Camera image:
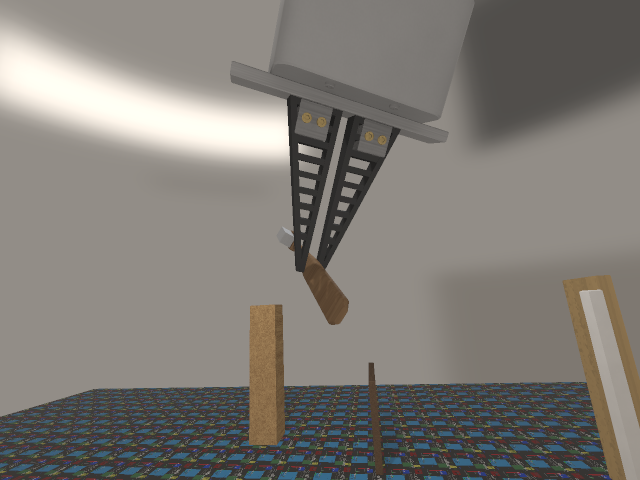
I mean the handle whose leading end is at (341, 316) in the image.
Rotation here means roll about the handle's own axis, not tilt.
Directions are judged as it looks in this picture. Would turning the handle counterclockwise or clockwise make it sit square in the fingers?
Counterclockwise
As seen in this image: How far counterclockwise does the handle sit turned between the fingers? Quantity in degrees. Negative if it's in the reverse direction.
-18.7
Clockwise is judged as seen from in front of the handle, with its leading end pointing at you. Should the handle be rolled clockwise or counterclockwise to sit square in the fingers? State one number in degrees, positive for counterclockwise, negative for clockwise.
18.7
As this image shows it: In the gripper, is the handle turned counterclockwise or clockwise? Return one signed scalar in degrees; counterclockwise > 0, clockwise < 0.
-18.7
